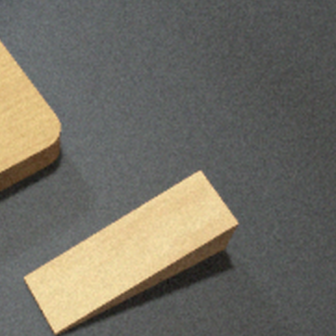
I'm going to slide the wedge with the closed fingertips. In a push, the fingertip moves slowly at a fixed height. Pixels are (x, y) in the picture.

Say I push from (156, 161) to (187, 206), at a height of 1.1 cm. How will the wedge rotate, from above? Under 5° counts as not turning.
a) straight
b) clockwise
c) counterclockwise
b

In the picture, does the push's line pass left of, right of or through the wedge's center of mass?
Right of it

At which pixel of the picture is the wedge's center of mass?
(149, 245)
